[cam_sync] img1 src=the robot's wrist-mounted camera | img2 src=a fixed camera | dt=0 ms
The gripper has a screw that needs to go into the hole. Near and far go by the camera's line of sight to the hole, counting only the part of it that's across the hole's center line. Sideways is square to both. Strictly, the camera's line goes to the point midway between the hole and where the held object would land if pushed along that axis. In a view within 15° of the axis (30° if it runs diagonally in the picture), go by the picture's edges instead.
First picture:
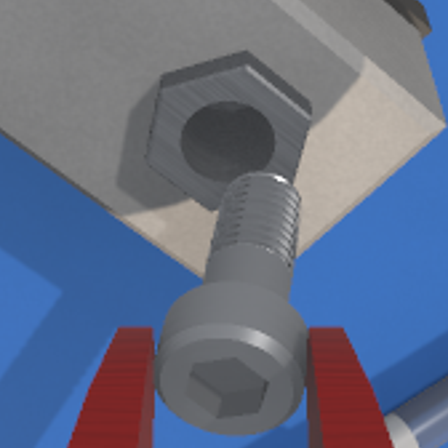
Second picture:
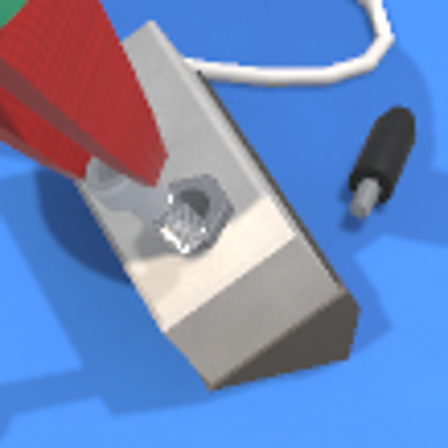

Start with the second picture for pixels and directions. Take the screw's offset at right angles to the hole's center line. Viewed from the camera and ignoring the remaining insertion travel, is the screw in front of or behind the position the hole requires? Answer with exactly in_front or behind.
in_front
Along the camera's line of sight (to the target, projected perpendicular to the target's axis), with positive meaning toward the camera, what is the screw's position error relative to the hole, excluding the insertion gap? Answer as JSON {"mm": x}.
{"mm": 7.8}
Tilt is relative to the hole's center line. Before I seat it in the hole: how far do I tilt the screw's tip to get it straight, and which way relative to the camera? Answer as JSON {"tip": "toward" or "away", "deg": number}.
{"tip": "away", "deg": 6}
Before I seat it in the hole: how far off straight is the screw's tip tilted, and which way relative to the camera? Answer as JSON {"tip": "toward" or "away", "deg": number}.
{"tip": "toward", "deg": 6}
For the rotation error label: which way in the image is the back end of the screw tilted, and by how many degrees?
Left, 5°
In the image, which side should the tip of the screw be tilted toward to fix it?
Left
